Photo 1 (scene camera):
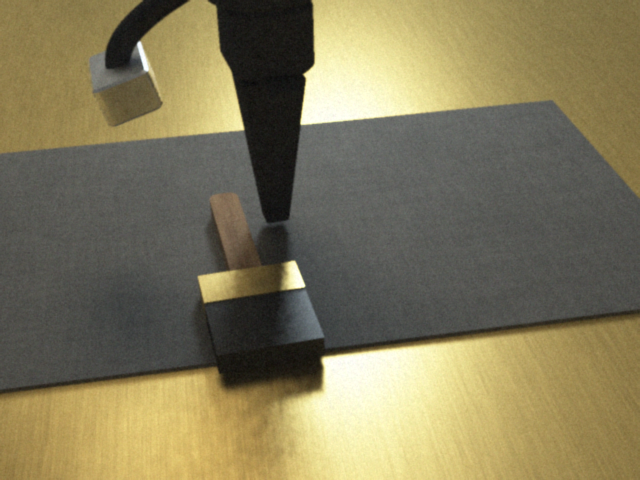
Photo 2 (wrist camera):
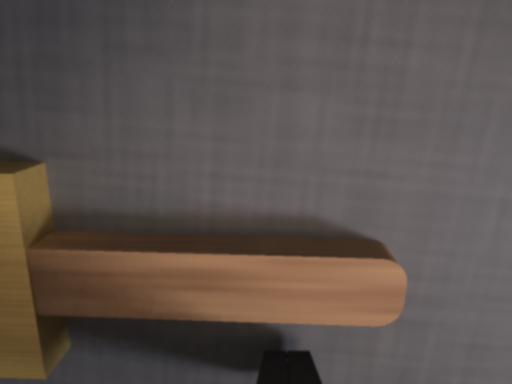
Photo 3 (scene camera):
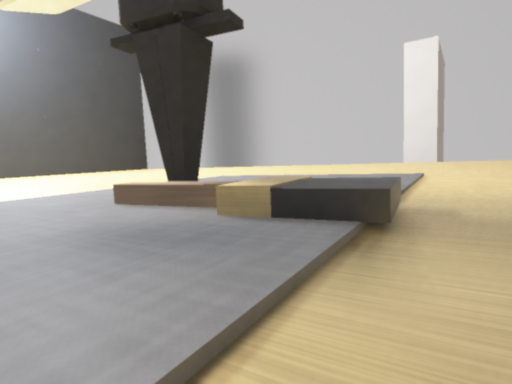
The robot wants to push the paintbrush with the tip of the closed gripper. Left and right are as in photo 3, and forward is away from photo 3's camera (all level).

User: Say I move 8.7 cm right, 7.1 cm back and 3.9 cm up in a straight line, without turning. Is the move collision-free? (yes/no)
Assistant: yes
